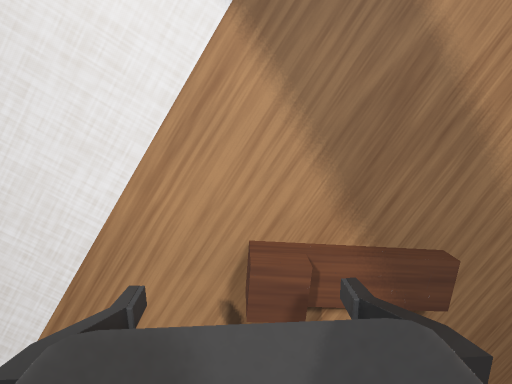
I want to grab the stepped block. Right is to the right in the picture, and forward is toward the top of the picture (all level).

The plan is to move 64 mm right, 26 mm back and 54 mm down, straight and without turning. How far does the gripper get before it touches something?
About 65 mm

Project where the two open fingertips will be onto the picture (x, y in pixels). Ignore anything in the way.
[273, 280] and [405, 275]

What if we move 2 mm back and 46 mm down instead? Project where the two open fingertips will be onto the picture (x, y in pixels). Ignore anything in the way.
[169, 254] and [316, 250]

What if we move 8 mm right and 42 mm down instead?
[181, 254] and [330, 249]
